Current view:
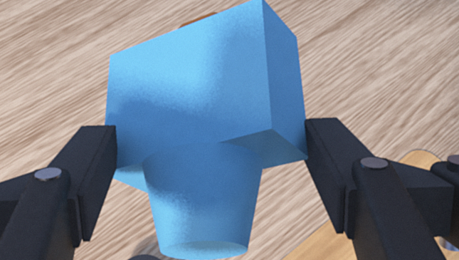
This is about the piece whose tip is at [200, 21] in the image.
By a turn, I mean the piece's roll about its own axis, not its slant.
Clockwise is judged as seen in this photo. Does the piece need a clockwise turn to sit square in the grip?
yes
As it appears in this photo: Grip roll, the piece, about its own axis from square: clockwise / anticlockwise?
anticlockwise
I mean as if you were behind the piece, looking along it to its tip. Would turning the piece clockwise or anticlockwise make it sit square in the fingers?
clockwise
